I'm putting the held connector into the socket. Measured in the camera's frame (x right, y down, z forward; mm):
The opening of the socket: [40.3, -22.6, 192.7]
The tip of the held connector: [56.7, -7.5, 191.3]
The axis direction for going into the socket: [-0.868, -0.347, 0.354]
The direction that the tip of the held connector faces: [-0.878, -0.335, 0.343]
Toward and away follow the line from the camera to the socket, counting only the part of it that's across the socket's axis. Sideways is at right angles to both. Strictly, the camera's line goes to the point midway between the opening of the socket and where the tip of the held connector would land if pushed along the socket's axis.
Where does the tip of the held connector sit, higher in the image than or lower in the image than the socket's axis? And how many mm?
9 mm lower

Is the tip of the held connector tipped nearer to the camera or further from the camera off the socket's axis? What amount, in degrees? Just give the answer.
1° nearer

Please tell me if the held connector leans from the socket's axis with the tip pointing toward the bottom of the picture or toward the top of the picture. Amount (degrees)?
1° down

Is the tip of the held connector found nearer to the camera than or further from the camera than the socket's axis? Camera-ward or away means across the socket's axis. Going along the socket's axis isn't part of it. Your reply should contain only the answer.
Further
